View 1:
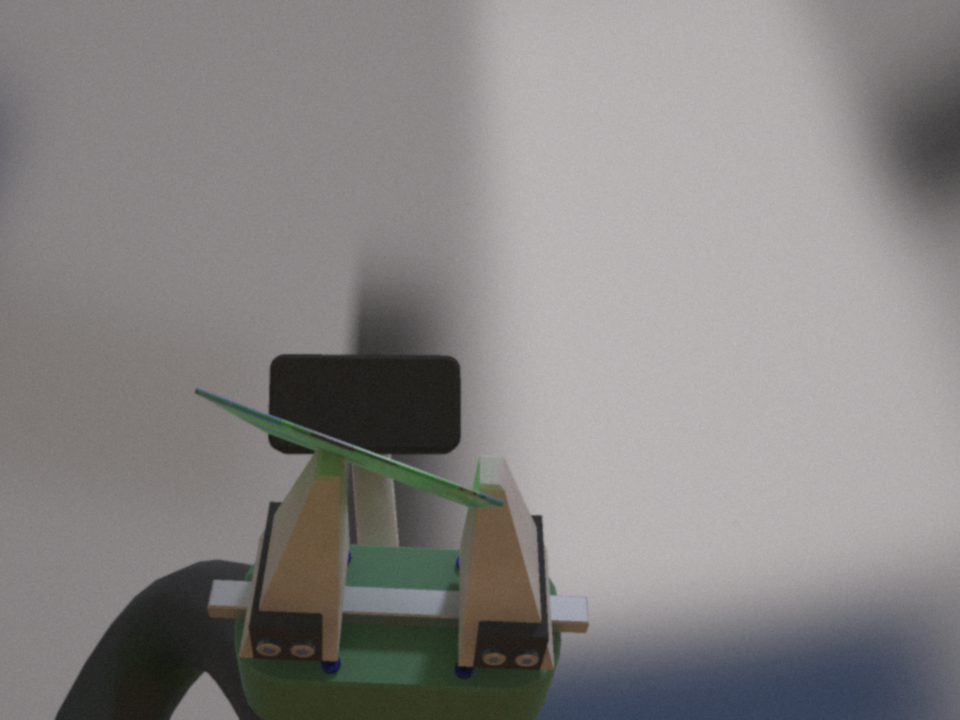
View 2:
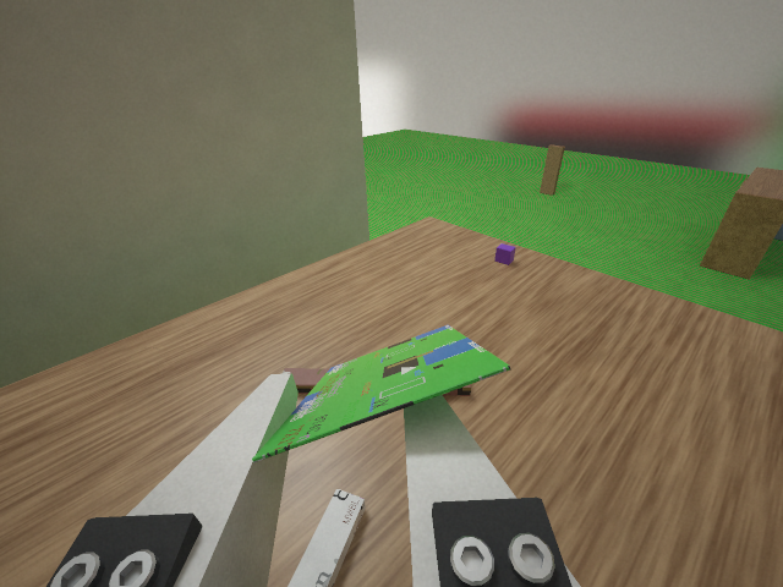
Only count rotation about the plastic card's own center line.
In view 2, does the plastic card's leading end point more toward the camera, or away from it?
away
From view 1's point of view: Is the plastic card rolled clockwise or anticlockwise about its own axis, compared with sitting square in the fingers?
clockwise
